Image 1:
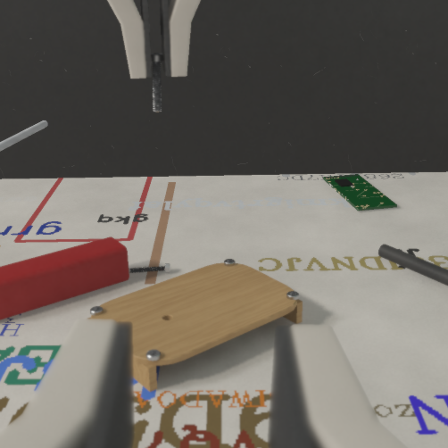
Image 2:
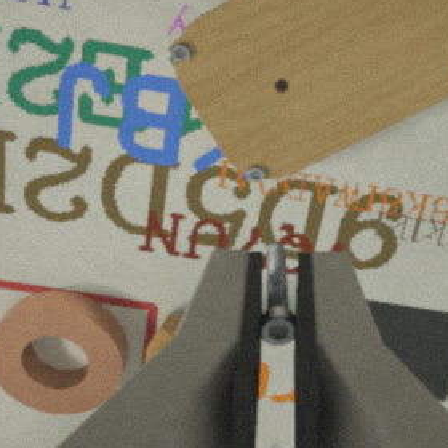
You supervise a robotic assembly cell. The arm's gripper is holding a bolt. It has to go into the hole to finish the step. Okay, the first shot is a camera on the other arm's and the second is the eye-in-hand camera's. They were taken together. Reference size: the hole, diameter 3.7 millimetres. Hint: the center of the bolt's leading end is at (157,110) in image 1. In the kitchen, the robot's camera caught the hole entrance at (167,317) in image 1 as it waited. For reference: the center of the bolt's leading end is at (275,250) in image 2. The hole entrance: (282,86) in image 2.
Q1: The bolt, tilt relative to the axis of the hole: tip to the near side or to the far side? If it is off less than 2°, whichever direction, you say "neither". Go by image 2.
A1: neither
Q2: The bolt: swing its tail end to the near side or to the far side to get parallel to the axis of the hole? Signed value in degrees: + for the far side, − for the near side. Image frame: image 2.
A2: 0
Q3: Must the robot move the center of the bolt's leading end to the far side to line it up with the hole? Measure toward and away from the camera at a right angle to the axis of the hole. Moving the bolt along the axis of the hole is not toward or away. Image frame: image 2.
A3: no
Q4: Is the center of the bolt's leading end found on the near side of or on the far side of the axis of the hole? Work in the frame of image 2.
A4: far side
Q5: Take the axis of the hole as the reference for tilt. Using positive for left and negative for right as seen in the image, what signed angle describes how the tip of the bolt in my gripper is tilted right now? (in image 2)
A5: 2°
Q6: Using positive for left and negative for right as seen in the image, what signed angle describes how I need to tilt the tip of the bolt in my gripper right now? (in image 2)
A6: -2°
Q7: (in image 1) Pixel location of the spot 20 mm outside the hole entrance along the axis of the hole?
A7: (165,269)
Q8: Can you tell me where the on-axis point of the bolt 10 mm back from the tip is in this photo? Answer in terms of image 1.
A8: (156,81)
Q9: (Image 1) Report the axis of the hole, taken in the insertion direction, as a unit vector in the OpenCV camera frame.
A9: [0.02, 0.93, 0.35]
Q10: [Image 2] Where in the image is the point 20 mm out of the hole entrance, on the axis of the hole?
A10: (281,110)
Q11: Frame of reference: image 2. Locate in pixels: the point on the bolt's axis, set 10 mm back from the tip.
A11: (277,289)
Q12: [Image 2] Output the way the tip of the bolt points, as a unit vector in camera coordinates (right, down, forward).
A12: [-0.03, -0.38, 0.93]
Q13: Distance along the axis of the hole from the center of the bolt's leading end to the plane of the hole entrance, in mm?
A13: 79.9 mm
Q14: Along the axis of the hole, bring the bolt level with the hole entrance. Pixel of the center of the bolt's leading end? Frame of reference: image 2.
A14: (282,92)
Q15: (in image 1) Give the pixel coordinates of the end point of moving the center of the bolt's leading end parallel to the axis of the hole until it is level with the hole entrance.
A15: (168,319)
